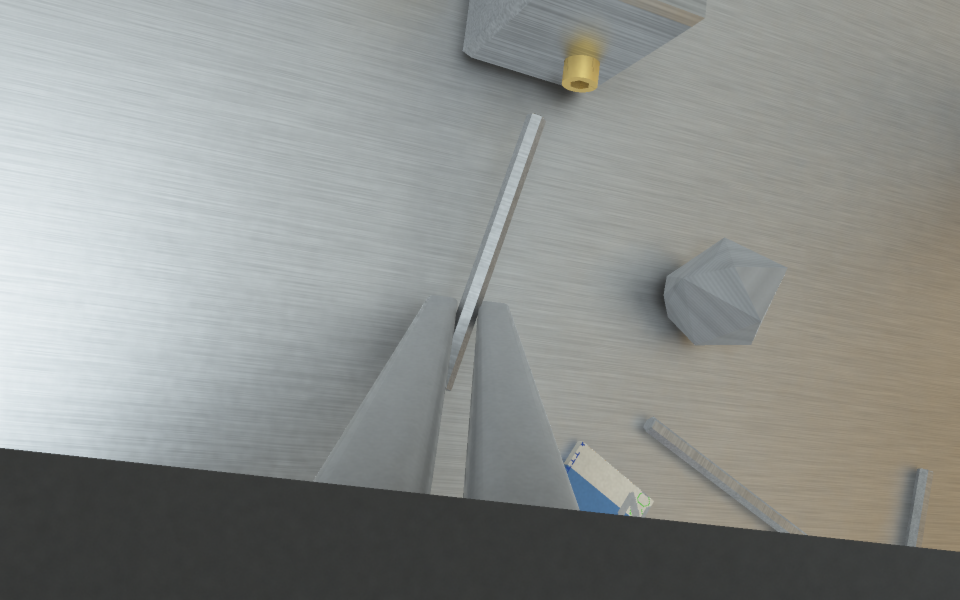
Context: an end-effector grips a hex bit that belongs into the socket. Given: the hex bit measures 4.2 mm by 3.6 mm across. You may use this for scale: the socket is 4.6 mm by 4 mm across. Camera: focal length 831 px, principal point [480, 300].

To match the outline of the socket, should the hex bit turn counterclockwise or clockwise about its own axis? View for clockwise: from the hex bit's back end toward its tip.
Clockwise

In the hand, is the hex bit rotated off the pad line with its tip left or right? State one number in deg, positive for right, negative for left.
13

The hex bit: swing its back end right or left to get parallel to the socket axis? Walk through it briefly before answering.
Tip at [536, 116]
50 mm back along its center line: [455, 345]
If it were straight, that would be at [507, 358]
The difference has a component of 53.2 px left
At about 5.08 px/mm, that's 53.2 / 5.08 = 10.5 mm
Its back end leans asin(10.5 / 50) = 12° that way, so its tip points right
=> Right

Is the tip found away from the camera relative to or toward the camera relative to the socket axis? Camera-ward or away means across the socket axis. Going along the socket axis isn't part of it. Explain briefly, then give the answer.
Tip at [536, 116], socket at [579, 84]
Gap along the axis ≈ 11.8 mm
Pushed straight in, it lands at [543, 63]
Its miss has a component of 18.2 px toward the camera
Scale that way ≈ 2.03 px/mm
Offset = 18.2 / 2.03 = 9.0 mm
=> Toward

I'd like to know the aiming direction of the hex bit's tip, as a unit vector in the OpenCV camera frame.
[0.33, -0.93, 0.14]
